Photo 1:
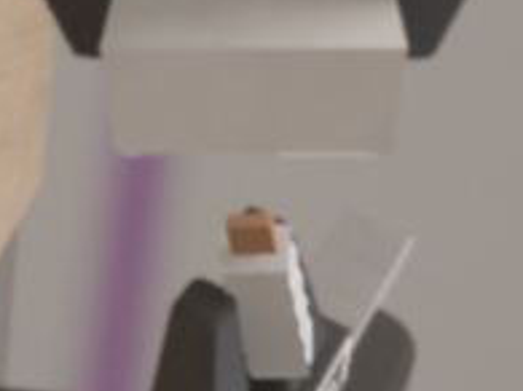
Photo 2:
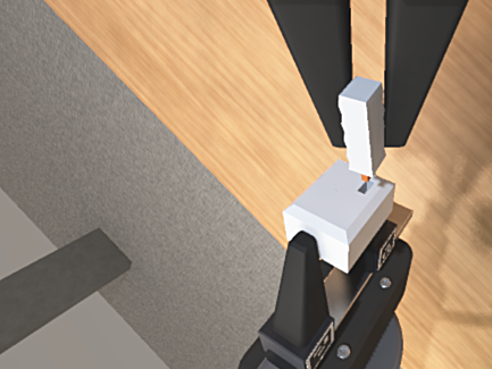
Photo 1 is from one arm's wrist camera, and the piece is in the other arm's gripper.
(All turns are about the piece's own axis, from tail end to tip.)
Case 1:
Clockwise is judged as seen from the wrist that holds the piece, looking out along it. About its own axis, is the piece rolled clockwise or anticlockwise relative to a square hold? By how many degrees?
27° clockwise
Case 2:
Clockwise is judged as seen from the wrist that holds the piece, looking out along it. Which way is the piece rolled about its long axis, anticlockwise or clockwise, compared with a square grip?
Clockwise
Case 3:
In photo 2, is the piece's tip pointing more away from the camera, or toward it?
Away
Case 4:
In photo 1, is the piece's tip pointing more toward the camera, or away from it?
Toward
